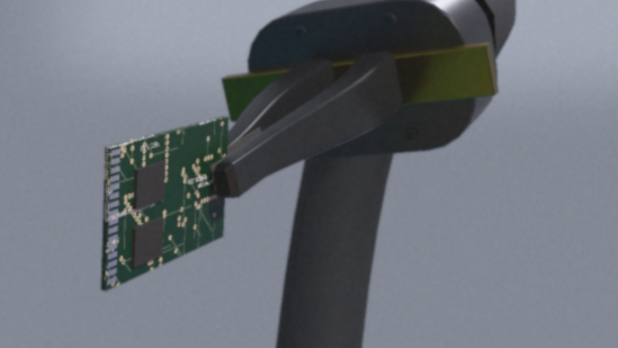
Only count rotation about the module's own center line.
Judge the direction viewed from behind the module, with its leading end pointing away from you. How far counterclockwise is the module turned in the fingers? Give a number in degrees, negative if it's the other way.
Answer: +12
